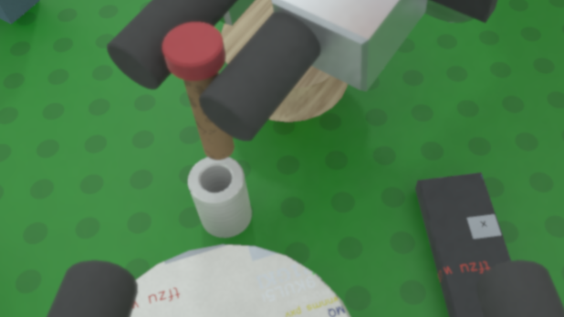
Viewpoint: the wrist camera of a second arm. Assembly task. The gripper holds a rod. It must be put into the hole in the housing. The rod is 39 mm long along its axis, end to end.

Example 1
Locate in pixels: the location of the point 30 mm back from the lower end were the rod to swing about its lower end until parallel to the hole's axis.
(199, 71)

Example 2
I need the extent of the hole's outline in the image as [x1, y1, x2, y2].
[199, 164, 231, 191]

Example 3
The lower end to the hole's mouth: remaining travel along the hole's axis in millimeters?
11.2 mm

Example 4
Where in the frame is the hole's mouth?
(215, 178)

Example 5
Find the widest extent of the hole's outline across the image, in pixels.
33 px

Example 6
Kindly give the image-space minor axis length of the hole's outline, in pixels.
27 px

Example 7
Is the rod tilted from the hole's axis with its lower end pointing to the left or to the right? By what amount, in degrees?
0 deg

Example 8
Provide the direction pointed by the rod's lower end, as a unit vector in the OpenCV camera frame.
[0.02, 0.52, 0.86]

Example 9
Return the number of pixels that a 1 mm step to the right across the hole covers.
3.7

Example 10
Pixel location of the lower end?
(219, 150)

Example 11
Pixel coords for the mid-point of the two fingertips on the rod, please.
(176, 93)

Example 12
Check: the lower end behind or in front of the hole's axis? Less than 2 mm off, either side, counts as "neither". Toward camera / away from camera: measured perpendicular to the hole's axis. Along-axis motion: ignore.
neither

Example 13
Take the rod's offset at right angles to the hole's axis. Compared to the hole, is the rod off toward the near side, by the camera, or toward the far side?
Toward the far side, 0.7 mm.

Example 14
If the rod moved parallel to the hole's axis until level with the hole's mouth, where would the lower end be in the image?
(225, 173)
